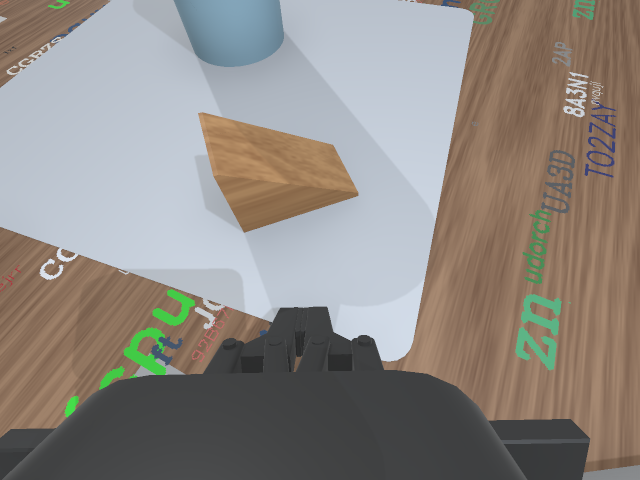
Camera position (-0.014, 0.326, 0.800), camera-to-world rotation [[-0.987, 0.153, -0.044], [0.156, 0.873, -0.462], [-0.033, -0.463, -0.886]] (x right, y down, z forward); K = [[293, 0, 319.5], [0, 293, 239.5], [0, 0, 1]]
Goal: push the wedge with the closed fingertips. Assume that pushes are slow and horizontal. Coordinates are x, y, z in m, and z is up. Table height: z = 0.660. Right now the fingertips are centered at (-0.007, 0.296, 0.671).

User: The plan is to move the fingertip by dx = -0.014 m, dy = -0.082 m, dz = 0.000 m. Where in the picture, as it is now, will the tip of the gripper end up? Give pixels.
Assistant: (308, 170)

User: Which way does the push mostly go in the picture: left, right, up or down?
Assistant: up

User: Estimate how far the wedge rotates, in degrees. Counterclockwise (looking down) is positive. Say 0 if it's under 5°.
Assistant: 30

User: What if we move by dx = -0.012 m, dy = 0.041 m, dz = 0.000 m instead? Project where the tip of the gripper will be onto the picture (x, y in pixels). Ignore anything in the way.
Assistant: (350, 422)

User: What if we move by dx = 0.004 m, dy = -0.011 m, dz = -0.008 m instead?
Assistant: (294, 300)
